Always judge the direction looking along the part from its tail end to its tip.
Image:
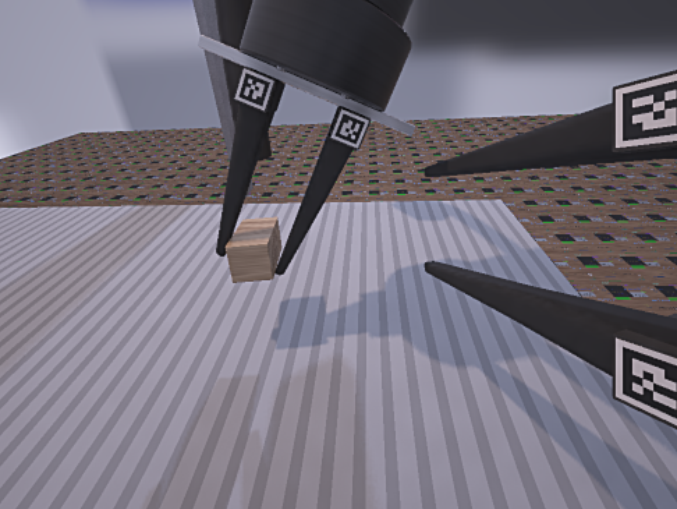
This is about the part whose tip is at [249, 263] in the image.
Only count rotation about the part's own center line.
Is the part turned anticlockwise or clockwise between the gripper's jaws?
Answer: Clockwise
